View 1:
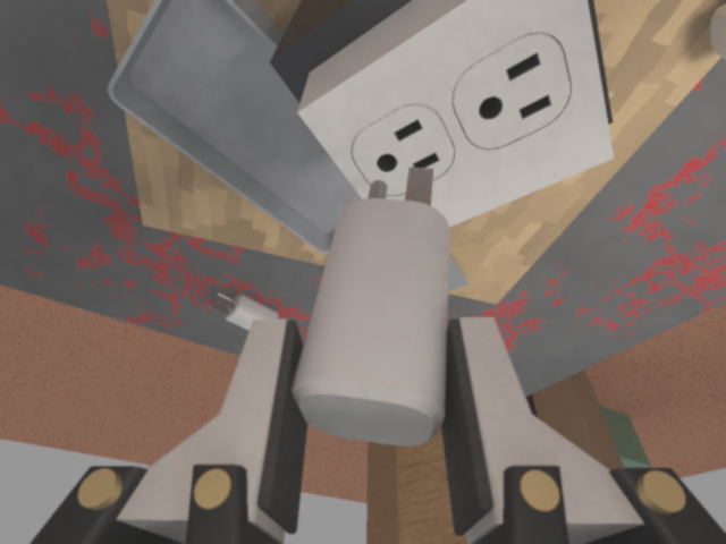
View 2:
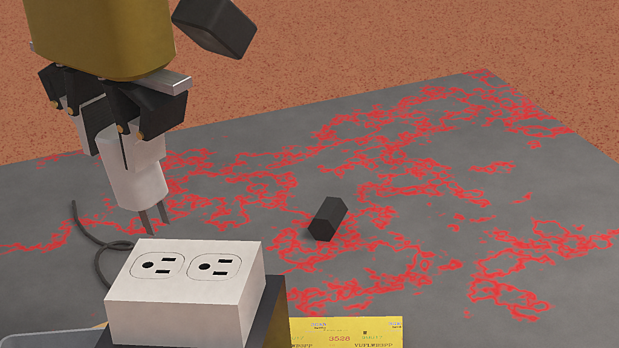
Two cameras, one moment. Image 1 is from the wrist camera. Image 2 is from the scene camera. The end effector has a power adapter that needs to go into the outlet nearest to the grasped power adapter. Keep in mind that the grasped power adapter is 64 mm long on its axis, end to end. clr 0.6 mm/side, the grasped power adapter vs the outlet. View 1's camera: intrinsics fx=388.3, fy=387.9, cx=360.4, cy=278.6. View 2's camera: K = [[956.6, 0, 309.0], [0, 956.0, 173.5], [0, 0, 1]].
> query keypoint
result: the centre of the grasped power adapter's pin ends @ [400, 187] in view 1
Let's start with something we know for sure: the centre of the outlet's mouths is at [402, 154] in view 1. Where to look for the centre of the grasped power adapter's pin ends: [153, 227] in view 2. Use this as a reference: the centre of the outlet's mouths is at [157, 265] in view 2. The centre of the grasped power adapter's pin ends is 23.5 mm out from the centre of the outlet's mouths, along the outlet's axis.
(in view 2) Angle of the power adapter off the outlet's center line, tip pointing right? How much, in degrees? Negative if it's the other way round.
8
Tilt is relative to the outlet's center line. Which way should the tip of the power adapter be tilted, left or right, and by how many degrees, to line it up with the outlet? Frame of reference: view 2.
Left, 8 degrees
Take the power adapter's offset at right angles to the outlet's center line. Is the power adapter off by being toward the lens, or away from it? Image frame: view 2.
Away from the lens, 4 mm.
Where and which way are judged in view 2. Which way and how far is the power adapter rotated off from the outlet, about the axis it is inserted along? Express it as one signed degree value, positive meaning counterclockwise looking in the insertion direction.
-30°
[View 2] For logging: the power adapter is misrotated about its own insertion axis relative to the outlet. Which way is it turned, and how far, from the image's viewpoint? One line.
clockwise 30 degrees
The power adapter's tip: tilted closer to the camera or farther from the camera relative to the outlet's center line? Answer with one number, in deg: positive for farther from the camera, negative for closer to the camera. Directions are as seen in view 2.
-3
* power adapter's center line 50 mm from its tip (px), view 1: [376, 350]
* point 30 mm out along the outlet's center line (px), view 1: [407, 213]
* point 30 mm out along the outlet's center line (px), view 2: [149, 221]
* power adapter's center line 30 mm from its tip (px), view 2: [138, 183]
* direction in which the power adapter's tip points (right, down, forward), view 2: [0.22, 0.87, 0.44]
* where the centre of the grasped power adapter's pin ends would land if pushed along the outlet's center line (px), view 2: [159, 261]
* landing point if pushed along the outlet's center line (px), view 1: [397, 144]
